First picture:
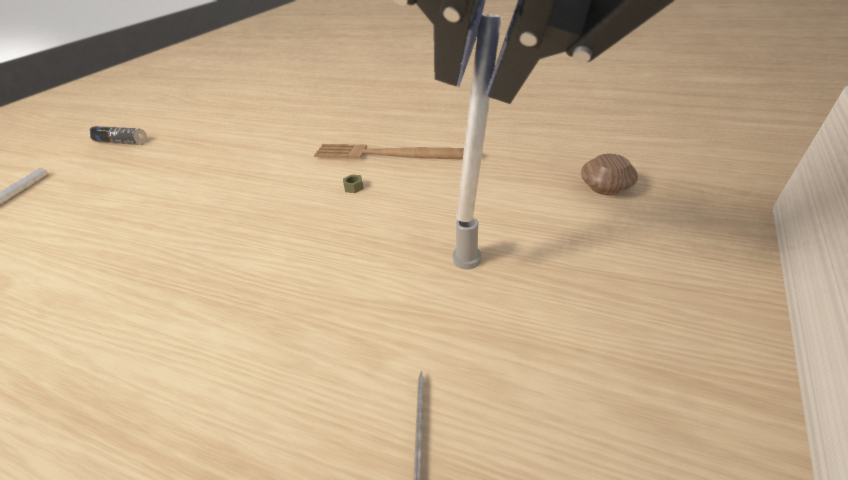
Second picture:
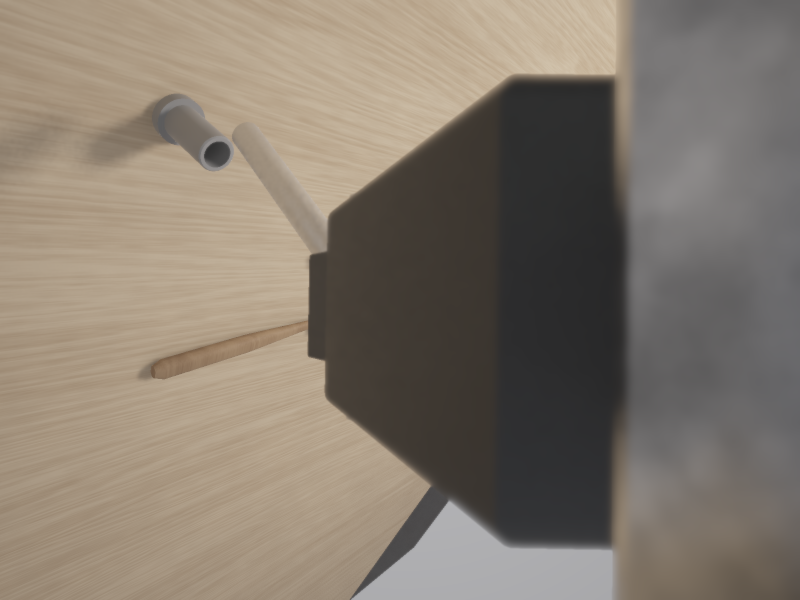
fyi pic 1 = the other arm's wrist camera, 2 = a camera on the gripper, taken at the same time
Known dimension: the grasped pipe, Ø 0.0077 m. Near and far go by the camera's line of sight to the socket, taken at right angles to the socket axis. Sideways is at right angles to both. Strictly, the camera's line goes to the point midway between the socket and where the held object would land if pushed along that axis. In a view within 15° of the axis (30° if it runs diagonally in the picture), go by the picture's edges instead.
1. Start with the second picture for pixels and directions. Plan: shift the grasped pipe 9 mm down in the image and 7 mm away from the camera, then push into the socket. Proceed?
Not yet. Swing the grasped pipe's back end 10 degrees up in the image, pivoting on its tip. Then make that move, and slide it straight in.
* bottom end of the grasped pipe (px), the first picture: (464, 217)
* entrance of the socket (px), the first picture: (467, 222)
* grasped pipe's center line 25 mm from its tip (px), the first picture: (471, 166)
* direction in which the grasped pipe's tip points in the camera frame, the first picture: [-0.05, 0.84, 0.55]
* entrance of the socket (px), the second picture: (217, 154)
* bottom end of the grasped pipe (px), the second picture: (245, 134)
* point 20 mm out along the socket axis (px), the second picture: (254, 188)
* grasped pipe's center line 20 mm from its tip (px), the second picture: (278, 180)
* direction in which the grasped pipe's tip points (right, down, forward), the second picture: [-0.55, -0.71, 0.43]
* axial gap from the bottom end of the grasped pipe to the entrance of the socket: 11 mm
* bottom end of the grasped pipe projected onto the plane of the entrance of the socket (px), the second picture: (223, 116)
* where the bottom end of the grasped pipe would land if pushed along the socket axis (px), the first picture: (464, 237)
